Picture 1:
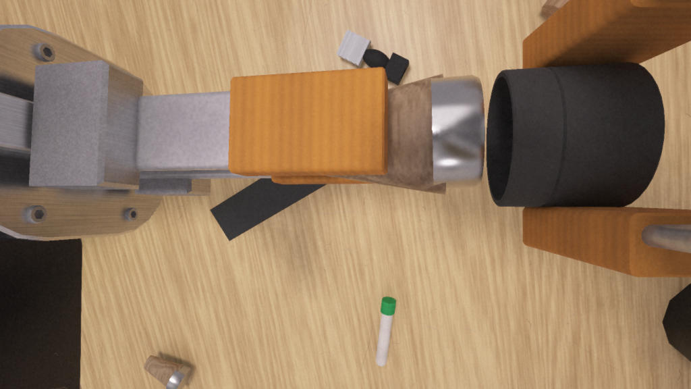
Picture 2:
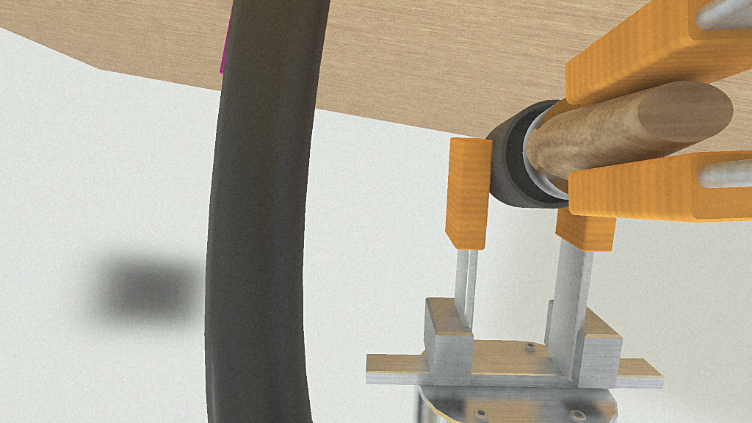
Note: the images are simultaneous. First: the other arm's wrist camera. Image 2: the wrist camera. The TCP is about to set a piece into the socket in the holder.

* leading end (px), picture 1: (477,132)
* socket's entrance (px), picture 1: (497,140)
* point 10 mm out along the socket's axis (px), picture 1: (456,141)
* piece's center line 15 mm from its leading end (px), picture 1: (418,136)
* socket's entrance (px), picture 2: (555,154)
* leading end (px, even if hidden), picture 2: (569,152)
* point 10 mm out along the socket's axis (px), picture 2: (570,149)
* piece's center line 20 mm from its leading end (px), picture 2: (606,139)
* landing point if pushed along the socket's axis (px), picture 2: (561,154)
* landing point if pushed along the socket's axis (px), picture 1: (497,131)
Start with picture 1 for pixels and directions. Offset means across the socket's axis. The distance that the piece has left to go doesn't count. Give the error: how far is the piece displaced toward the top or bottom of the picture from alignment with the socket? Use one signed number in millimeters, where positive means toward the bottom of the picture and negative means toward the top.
-2.0 mm
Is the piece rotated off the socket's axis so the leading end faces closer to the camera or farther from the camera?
closer
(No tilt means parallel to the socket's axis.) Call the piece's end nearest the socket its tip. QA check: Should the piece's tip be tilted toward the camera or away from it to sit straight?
The tip should be tilted 2° away from the camera.
